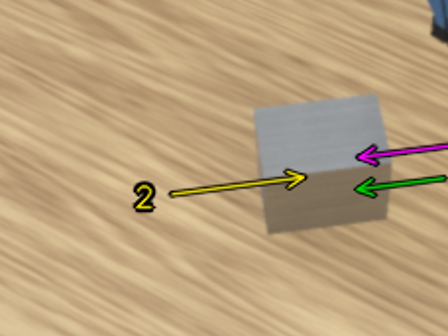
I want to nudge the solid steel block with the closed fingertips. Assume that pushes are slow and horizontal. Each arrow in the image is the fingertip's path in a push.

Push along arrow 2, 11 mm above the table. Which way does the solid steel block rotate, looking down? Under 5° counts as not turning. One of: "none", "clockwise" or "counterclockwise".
none

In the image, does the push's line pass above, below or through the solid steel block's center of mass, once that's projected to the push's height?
Through it

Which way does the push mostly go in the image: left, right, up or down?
right
